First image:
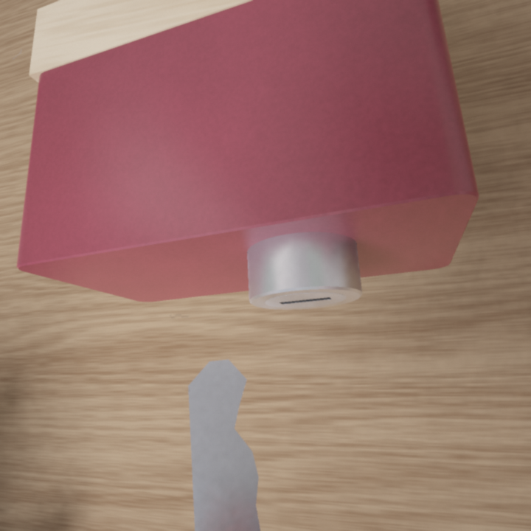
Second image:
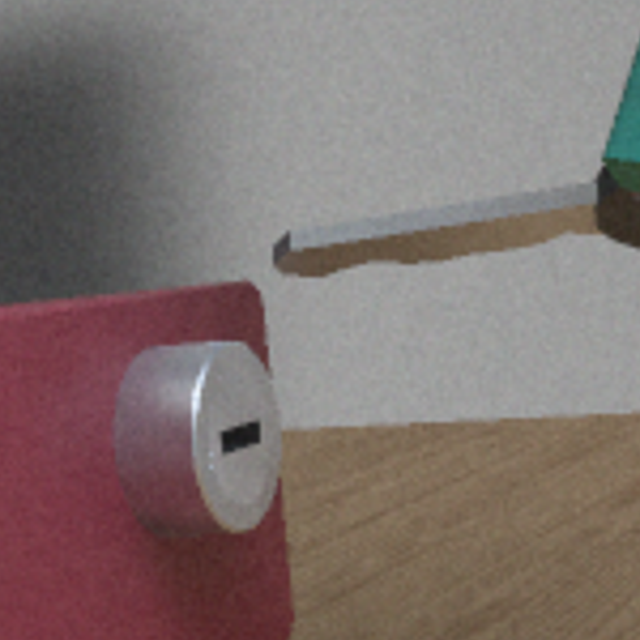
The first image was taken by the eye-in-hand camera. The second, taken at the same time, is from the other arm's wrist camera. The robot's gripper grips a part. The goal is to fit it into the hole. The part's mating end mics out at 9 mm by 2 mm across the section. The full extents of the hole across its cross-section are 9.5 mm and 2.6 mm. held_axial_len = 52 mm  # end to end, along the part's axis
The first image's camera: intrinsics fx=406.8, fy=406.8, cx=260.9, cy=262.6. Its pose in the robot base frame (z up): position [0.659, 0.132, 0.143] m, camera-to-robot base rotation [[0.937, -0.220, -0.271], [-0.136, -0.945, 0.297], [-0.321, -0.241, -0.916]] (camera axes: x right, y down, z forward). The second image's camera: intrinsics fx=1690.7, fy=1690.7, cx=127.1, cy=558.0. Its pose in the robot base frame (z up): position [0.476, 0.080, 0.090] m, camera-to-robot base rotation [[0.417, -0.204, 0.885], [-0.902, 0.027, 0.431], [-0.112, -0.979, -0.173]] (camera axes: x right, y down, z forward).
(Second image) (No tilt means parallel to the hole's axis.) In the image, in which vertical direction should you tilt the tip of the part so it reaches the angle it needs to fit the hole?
Up

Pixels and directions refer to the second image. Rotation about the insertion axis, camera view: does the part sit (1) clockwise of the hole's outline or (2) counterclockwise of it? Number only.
1

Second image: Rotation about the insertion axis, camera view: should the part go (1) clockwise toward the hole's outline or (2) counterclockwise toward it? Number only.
2

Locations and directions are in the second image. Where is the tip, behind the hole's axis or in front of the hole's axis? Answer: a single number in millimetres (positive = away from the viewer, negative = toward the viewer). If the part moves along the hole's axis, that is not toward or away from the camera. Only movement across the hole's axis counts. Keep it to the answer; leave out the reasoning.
-10.6

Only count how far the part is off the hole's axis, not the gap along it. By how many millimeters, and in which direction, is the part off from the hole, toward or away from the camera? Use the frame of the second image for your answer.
10.6 mm toward the camera

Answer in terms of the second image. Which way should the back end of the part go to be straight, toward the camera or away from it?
Toward the camera, by 4.3°.

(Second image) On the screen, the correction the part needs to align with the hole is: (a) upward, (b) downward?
(b) downward

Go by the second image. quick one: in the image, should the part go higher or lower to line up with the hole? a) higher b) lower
b
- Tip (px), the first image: (219, 361)
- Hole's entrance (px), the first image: (305, 300)
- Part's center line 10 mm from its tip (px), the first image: (224, 436)
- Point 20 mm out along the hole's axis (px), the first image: (314, 415)
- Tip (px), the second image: (277, 260)
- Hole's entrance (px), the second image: (240, 437)
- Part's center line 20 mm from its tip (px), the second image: (478, 229)
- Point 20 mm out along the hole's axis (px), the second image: (416, 428)
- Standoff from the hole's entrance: 10.8 mm
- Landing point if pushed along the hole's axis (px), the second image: (181, 271)
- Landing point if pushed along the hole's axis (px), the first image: (218, 287)
